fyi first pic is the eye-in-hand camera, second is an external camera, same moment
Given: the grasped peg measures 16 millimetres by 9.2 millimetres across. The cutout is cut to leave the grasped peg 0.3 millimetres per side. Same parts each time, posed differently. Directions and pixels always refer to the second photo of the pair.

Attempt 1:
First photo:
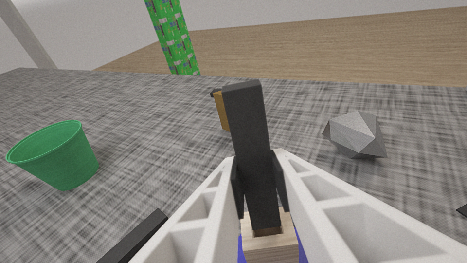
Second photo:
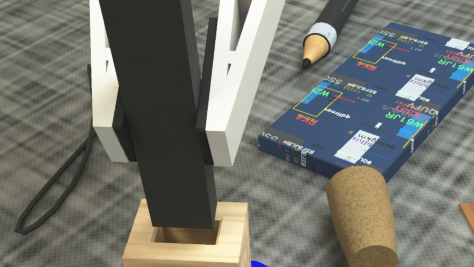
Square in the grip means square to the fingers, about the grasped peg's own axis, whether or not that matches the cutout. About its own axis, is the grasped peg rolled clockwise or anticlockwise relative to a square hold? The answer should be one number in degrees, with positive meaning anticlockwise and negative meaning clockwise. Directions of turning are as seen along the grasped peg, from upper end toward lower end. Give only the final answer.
0

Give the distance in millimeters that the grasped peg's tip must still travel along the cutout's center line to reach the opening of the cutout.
5.2 mm

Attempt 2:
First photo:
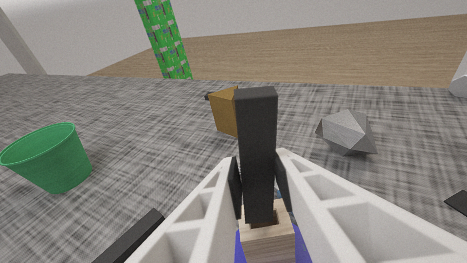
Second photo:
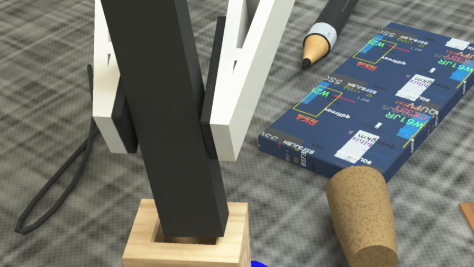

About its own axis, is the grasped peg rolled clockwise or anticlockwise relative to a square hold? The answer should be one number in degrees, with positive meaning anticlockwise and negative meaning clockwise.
0

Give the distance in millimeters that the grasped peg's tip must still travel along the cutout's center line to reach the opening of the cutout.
2.0 mm

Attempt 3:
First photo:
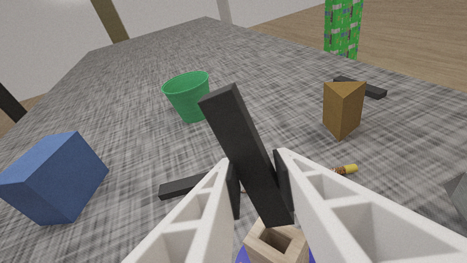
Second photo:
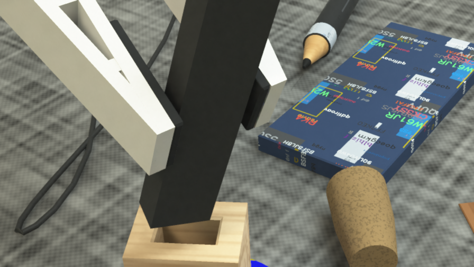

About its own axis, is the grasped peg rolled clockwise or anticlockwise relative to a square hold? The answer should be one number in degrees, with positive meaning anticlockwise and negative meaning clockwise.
-11

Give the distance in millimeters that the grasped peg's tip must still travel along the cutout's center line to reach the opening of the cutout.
11.4 mm

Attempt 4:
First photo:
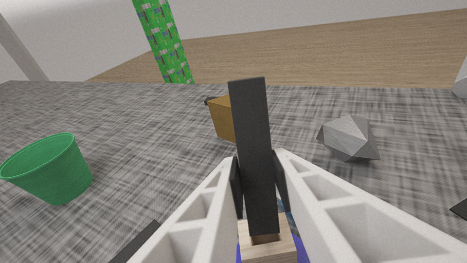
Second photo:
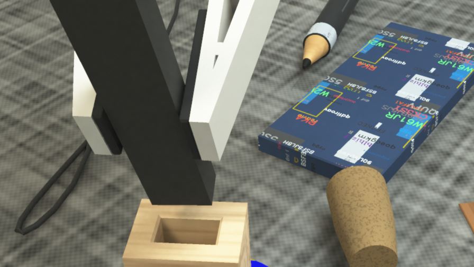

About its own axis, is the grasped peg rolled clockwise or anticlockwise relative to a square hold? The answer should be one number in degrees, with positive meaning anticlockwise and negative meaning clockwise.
2

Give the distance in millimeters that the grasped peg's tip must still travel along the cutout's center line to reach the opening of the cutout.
10.9 mm

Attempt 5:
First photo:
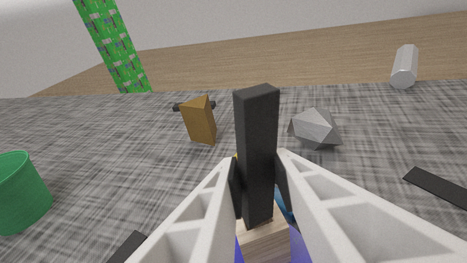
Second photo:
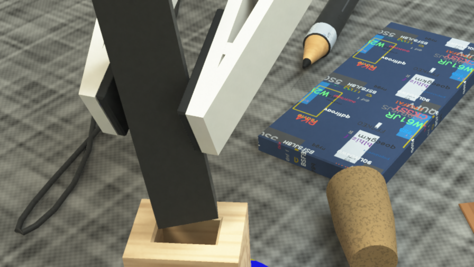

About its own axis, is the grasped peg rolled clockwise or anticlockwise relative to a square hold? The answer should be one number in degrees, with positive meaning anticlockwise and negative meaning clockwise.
25

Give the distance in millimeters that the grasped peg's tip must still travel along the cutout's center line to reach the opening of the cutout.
4.1 mm
